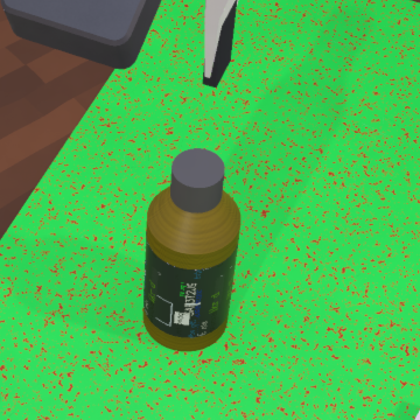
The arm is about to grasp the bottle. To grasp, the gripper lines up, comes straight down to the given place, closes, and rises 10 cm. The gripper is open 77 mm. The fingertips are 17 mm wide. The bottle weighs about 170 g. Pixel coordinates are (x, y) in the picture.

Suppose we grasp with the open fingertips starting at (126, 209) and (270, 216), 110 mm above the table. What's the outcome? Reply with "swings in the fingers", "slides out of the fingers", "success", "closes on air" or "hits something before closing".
success
